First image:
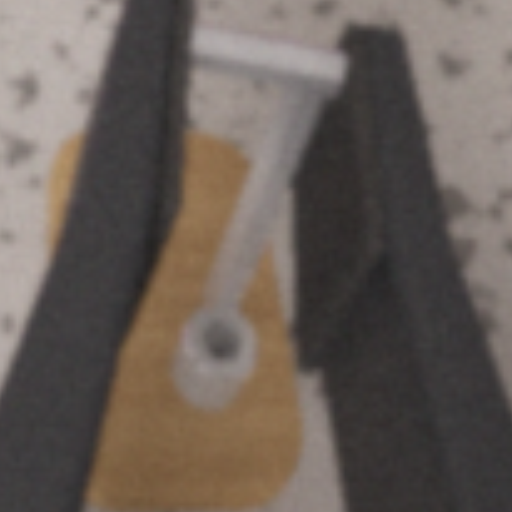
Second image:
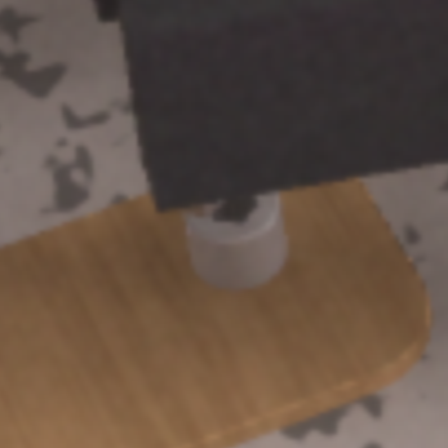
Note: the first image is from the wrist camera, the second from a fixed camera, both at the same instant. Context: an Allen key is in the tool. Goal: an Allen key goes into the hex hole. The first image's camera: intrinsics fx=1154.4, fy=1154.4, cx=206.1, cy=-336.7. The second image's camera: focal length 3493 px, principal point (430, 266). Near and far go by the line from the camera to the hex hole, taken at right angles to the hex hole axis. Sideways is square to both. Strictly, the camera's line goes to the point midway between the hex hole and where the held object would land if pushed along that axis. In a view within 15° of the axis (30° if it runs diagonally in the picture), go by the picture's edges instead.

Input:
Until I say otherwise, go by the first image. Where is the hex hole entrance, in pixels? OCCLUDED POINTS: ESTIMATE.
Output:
(221, 339)
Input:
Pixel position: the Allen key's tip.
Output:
(220, 302)
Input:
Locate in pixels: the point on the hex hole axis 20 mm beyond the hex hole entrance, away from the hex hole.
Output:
(269, 237)
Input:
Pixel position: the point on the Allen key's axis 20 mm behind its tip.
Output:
(265, 191)
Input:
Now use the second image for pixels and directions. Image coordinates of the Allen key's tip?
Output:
(199, 200)
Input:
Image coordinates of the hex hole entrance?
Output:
(231, 204)
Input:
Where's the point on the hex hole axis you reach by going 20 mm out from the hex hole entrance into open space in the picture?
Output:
(209, 47)
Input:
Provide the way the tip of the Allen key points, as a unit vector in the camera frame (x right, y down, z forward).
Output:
[0.09, 0.63, 0.77]
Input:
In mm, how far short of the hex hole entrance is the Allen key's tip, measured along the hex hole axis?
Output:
2.4 mm
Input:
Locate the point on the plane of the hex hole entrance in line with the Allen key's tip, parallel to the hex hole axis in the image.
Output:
(202, 218)
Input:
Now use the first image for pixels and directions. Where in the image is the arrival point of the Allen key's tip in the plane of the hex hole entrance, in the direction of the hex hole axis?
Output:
(215, 314)
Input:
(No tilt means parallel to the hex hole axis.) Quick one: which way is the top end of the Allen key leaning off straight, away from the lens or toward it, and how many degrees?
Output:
Away from the lens, 2°
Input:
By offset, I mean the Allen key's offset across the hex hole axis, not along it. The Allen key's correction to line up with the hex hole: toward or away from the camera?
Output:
Toward
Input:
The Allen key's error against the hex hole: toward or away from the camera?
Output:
Away
